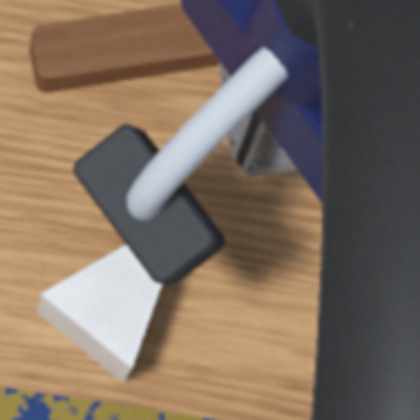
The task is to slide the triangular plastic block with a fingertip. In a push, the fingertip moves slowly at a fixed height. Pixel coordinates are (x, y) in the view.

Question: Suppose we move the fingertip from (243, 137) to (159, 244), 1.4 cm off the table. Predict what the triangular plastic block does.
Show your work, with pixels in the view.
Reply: In the view, it goes mostly down.
The center of mass is at (116, 299).
The push's line passes through the center of mass.
Pushing down, through the center of mass, slides it with almost no turn.
Answer: It slides along with almost no turn.
